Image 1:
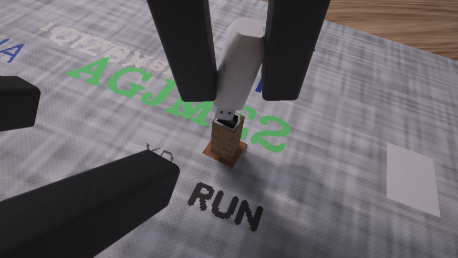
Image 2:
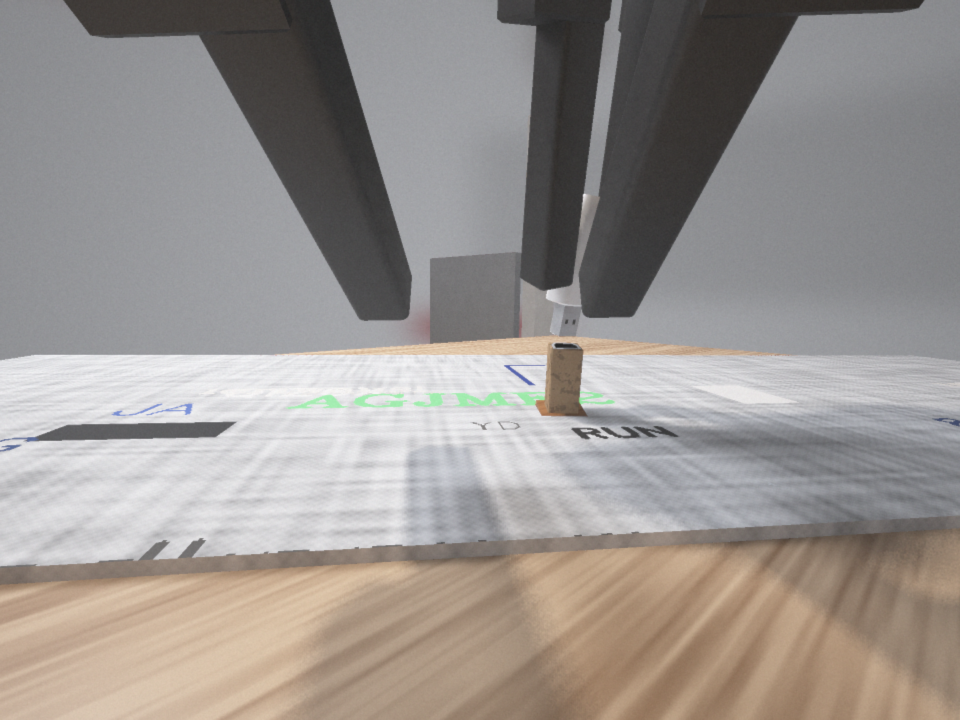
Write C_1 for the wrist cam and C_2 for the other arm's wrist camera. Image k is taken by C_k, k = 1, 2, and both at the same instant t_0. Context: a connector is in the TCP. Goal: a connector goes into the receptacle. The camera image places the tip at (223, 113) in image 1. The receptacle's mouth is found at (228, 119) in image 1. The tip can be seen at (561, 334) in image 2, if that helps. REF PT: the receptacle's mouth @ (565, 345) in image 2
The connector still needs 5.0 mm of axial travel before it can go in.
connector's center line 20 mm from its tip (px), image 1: (232, 85)
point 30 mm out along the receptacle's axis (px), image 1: (234, 72)
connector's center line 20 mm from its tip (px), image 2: (571, 281)
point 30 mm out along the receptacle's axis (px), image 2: (570, 266)
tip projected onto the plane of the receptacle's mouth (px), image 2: (560, 346)
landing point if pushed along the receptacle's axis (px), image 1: (222, 119)
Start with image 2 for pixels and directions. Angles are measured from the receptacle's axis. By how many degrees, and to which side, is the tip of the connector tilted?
7° to the left
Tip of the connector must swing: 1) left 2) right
2
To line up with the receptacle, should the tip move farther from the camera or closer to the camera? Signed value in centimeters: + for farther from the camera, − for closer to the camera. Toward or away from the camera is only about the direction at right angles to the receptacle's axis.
0.22
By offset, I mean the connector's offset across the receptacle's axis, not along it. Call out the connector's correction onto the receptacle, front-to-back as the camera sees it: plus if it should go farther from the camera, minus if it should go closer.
+2.2 mm
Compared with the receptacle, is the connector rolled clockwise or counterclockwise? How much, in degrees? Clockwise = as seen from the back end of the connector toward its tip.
28° counterclockwise
